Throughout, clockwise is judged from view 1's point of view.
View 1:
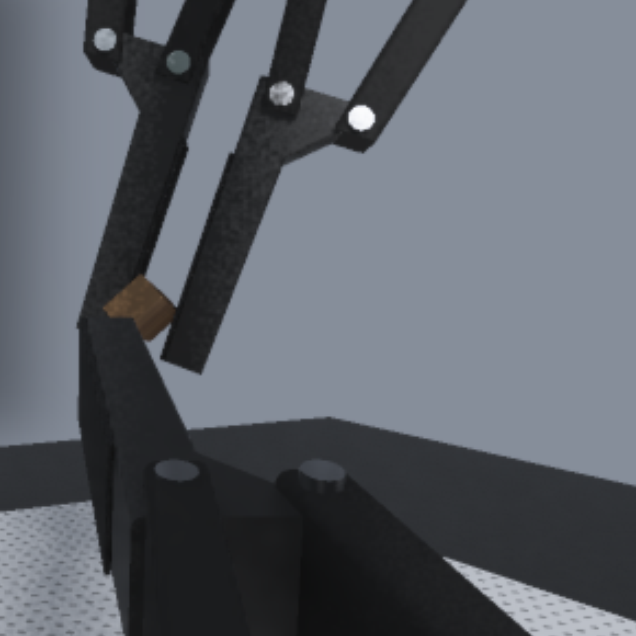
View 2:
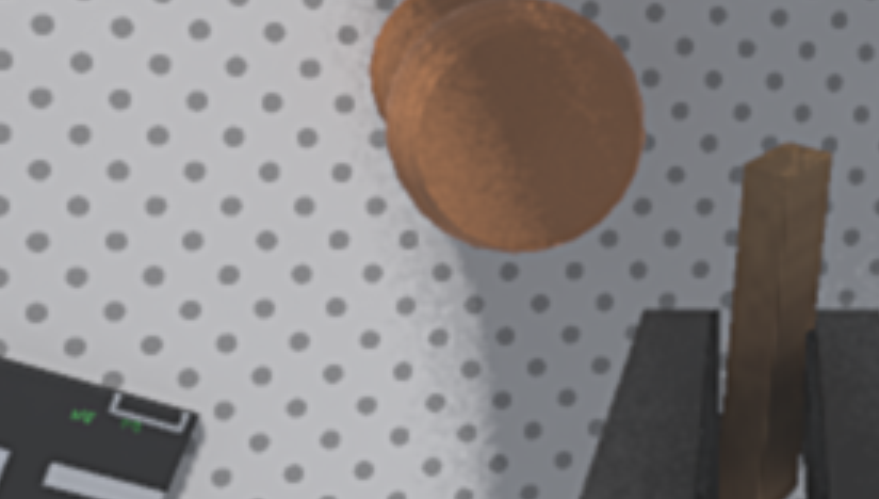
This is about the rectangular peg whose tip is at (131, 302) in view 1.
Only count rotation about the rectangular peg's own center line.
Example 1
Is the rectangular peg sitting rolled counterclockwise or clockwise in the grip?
clockwise
